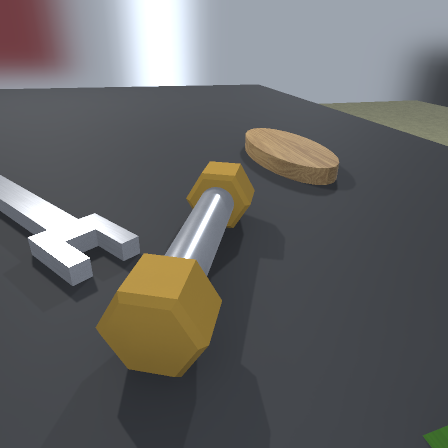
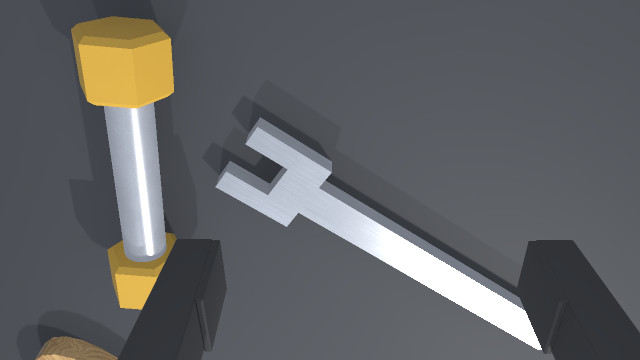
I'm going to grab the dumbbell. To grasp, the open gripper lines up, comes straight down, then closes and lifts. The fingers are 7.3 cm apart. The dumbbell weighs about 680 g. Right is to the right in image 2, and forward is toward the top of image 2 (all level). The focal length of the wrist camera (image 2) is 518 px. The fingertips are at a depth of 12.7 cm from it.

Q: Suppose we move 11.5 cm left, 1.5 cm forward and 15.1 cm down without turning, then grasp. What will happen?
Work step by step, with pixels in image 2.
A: Open fingertips: (40, 32) and (190, 31)
Their height above the table: 1.3 cm
Way in: clear.
The fingers overlap it by 2.7 cm from their tips.
Width at the pads: 4.6 cm
Once gripped, the pads press on it head-on.
Weight: about 680 g
Center of mass: (137, 178), 7.9 cm horizontally from the middle of where it's gripped
That's more twist than the pads can resist.
Answer: It swings in the fingers, since they grip too far from its center of mass.

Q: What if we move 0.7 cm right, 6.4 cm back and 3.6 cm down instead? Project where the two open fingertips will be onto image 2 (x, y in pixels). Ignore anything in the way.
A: (276, 333) and (474, 334)

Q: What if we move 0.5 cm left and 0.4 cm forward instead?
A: (200, 251) and (502, 252)
